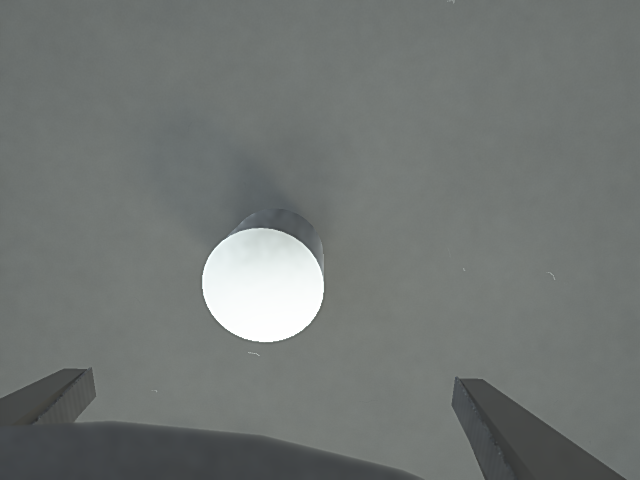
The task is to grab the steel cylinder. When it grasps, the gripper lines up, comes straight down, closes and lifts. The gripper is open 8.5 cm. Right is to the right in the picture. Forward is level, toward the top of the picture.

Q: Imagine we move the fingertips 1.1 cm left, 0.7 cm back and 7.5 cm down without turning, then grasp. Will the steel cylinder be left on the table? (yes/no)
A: no

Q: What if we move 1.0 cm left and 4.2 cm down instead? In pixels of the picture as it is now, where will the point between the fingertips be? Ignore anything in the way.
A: [259, 308]

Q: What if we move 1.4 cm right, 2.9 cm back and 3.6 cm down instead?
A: [328, 393]
